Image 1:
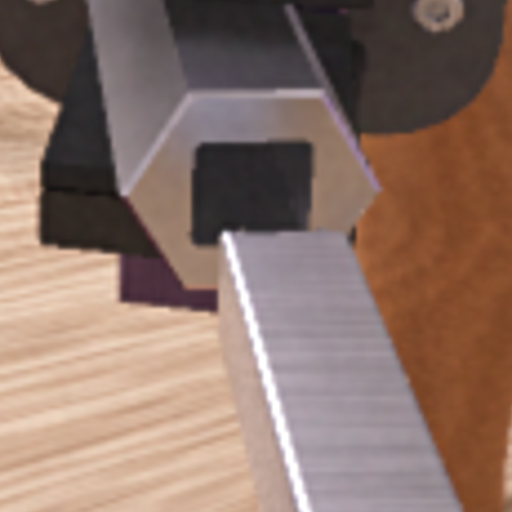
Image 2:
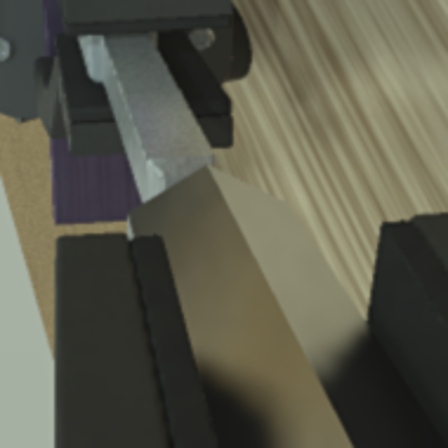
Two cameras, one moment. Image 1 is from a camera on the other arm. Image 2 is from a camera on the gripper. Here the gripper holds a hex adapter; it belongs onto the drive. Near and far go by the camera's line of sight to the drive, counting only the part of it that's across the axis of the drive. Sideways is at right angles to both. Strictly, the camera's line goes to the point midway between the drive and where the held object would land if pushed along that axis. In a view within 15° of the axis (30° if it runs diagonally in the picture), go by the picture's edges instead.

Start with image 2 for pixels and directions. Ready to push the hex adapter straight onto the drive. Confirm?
Yes. It's lined up and straight, so guide it straight on.
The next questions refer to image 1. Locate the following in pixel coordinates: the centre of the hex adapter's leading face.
(251, 194)
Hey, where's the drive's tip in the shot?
(276, 271)
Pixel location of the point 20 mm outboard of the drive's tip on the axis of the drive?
(217, 89)
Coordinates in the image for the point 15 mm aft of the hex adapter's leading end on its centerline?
(211, 72)
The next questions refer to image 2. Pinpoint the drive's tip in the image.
(185, 197)
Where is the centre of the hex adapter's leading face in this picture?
(207, 249)
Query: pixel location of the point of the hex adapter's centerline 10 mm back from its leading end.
(247, 342)
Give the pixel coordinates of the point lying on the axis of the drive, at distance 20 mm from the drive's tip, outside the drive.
(260, 373)
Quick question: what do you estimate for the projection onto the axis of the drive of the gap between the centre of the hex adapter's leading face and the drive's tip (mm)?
7.3
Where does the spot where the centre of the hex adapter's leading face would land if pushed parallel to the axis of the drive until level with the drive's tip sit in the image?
(185, 197)
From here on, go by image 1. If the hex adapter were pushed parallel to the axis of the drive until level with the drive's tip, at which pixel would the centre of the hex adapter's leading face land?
(276, 271)
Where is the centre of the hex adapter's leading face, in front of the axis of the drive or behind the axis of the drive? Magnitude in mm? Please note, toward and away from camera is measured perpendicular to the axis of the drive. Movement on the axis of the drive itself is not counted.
0.0 mm
